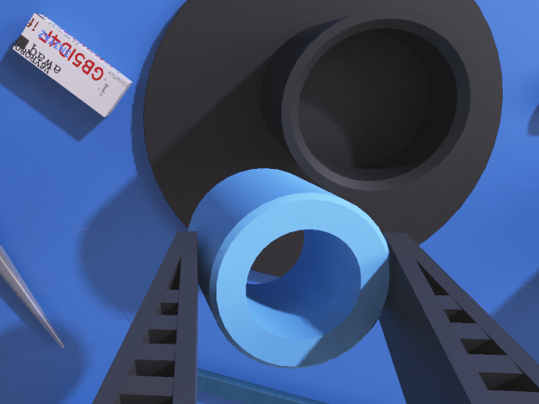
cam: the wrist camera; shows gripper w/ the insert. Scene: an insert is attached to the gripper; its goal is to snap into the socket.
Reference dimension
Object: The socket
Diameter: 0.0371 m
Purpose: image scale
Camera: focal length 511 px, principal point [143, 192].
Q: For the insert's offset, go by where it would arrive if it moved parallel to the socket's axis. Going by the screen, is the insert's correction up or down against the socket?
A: The correction is up on the screen.

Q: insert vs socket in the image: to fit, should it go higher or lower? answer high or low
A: high

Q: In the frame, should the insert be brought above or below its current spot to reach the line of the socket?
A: Above

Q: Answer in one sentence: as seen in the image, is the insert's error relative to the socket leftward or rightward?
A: Its error is leftward.

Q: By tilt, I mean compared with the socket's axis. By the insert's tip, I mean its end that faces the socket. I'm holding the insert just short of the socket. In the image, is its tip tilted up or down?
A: Down

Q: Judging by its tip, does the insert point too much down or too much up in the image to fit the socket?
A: down

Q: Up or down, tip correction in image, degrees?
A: Up 3°

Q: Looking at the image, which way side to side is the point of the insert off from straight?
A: Left

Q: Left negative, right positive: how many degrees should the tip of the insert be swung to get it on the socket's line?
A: 11°
